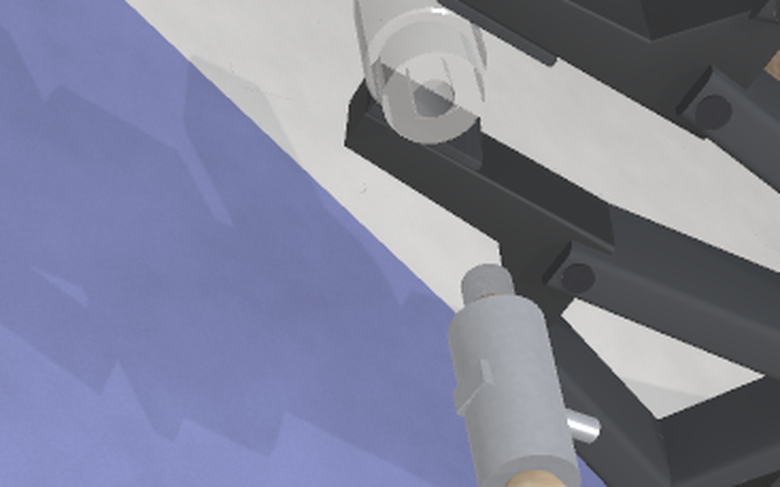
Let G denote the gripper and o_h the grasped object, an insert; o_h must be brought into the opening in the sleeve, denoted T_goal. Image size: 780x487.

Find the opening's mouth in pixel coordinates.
[433, 99]

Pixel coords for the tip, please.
[485, 281]

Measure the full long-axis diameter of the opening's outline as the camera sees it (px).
44 px

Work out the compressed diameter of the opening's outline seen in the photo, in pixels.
38 px

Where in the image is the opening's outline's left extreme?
[412, 104]

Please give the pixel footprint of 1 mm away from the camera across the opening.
7.2

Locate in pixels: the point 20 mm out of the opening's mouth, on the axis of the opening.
[456, 192]

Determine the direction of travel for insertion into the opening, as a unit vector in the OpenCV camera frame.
[-0.08, -0.69, 0.72]

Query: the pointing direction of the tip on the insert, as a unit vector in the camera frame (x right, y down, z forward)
[-0.08, -0.75, 0.66]

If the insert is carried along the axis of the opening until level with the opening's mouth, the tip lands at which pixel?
[433, 76]

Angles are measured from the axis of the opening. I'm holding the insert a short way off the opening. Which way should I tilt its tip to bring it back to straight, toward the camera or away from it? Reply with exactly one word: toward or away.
away

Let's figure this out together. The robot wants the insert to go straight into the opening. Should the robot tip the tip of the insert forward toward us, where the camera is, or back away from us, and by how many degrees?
Back away from us, 5 degrees.

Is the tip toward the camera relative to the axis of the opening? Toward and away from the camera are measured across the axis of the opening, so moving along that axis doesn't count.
Yes

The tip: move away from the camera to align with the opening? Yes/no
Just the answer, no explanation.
Yes

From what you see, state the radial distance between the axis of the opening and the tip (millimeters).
3 mm
